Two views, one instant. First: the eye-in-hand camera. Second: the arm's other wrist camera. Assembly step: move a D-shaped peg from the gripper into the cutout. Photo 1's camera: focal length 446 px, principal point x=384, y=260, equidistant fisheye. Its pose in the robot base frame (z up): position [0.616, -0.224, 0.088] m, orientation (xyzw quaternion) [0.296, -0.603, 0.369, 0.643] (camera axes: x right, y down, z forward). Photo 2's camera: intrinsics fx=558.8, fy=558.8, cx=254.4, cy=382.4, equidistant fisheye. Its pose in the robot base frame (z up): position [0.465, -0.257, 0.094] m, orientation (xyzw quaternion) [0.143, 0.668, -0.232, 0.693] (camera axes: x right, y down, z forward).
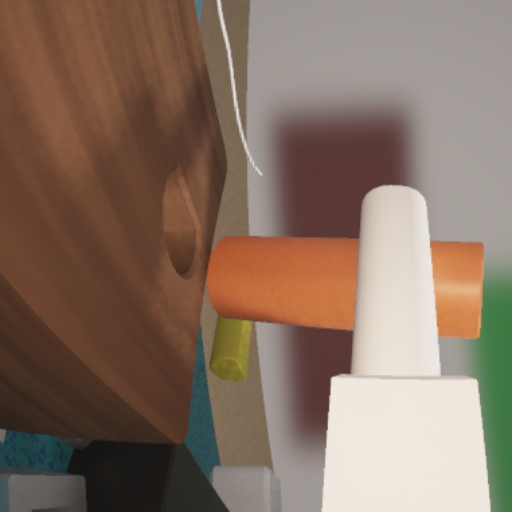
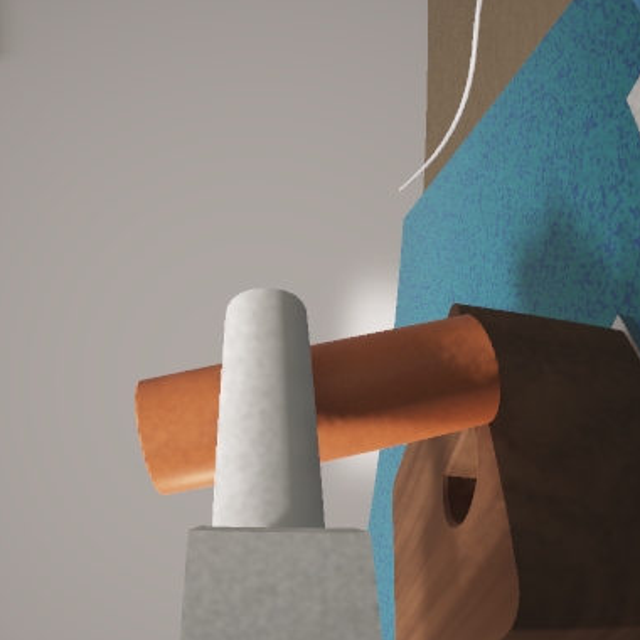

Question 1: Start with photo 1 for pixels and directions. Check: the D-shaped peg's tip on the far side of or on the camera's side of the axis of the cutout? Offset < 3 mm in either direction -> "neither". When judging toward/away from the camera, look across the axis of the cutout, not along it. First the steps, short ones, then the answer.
Photo 1: tip at x=229, y=276, cutout at x=184, y=222
Photo 2: tip at x=476, y=368, cutout at x=458, y=473
Let g be the gap along the axis, d the offset away from photo 1's camera, and s the offset downward in photo 1
s ≈ 13.5 mm
In photo 1 it looks 10.5 mm out along the axis: 0.94 g + 0.34 d - 0.02 s = 10.5
In photo 2 it looks -20.4 mm across the axis (down is positive): -0.99 d + 0.14 s = -20.4
Solving: g = 3.3 mm, d = 22.5 mm
Final answer: Far side
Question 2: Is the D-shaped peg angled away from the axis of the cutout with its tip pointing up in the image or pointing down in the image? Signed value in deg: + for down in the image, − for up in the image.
-5
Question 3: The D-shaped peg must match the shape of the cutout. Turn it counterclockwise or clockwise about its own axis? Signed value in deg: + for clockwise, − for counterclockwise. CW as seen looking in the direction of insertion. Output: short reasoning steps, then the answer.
Across its tip, its midline runs from x=217, y=300 to x=240, y=254
Matched to the cutout, that would run from x=218, y=302 to x=239, y=252
So it's rolled about 4° clockwise
Final answer: -4
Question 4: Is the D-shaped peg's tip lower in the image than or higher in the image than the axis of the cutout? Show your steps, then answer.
Tip at x=229, y=276, cutout at x=184, y=222
Gap along the axis ≈ 3.5 mm
Pushed straight in, it lands at x=216, y=277
Its miss has a component of 57.0 px down in the image
Scale that way ≈ 4.24 px/mm
Offset = 57.0 / 4.24 = 13.4 mm
Final answer: Lower
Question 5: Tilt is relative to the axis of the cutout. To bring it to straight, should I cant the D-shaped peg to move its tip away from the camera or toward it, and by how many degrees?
Tip toward the camera, 18°
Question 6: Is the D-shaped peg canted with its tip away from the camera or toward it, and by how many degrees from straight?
Tip away from the camera, 18°
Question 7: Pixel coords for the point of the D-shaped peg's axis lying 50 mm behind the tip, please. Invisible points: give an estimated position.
x=422, y=287
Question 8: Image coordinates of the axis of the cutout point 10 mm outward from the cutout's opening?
x=228, y=218
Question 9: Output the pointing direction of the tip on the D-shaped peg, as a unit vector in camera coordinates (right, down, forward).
[-0.98, -0.04, 0.21]
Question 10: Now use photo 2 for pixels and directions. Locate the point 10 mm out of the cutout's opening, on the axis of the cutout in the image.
x=415, y=469
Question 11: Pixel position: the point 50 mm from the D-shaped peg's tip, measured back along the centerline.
x=221, y=423
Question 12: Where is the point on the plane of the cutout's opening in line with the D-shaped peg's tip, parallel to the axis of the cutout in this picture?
x=492, y=370
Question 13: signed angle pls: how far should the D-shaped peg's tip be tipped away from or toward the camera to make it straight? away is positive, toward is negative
-4°
